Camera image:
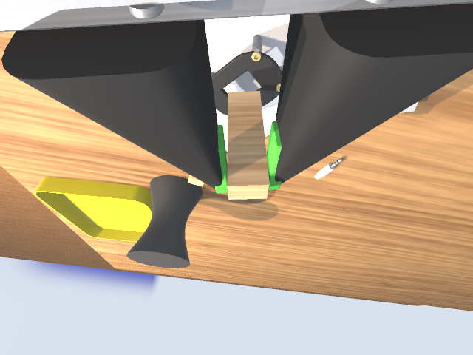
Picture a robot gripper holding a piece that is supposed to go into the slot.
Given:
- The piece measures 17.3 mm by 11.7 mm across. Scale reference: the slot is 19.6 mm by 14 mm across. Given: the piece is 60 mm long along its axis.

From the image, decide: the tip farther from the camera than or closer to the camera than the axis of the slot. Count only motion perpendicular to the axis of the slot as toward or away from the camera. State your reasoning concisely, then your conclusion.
Tip at [244, 99], slot at [241, 89]
Gap along the axis ≈ 11.2 mm
Pushed straight in, it lands at [245, 87]
Its miss has a component of 2.4 px closer to the camera
Scale that way ≈ 1.47 px/mm
Offset = 2.4 / 1.47 = 1.6 mm
=> closer
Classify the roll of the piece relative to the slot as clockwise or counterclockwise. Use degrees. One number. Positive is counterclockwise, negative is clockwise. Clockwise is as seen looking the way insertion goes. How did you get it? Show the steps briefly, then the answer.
Across its tip, its midline runs from [228, 100] to [259, 99]
Matched to the slot, that would run from [232, 108] to [256, 91]
So it's rolled about 39° clockwise
=> -39
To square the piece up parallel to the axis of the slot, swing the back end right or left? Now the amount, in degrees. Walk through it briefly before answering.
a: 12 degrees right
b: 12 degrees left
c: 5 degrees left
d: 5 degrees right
Tip at [244, 99]
50 mm back along its center line: [247, 173]
If it were straight, that would be at [237, 172]
The difference has a component of 10.1 px right
At about 2.22 px/mm, that's 10.1 / 2.22 = 4.5 mm
Its back end leans asin(4.5 / 50) = 5° that way, so its tip points left
=> c
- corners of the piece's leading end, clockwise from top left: [228, 91], [260, 90], [258, 107], [229, 108]
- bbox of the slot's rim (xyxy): [221, 71, 262, 105]
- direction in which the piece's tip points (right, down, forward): [-0.01, -0.85, 0.53]
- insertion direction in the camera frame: [0.08, -0.84, 0.54]
